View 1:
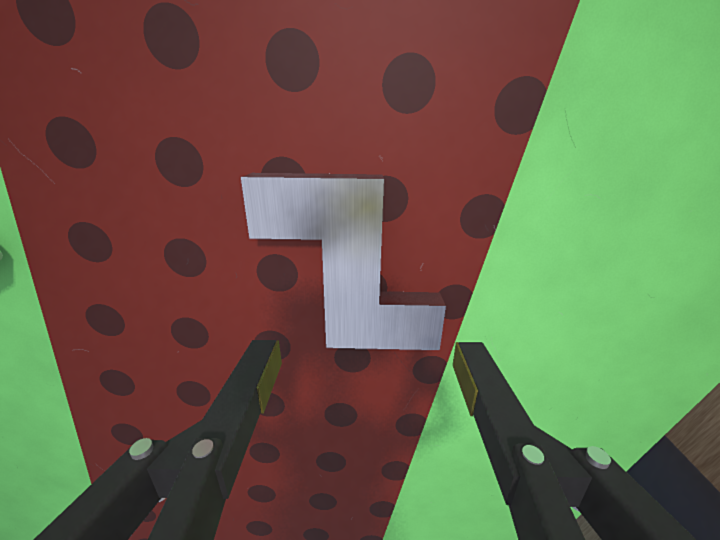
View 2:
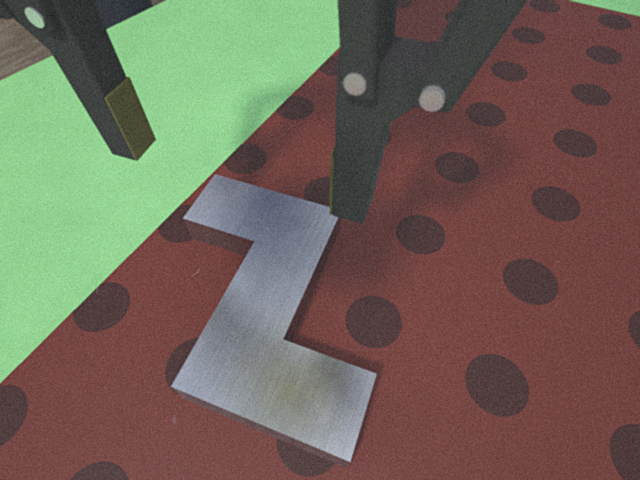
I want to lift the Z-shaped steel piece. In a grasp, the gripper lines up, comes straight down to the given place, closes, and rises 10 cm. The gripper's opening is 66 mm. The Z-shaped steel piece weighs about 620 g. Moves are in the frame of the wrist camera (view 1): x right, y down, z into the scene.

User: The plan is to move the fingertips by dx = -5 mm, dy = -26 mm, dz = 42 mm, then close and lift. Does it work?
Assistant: No

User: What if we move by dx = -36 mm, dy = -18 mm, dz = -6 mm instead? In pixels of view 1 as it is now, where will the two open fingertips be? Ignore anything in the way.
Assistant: (177, 308) and (359, 309)

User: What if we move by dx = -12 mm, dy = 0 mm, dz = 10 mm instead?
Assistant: (258, 345) and (417, 347)
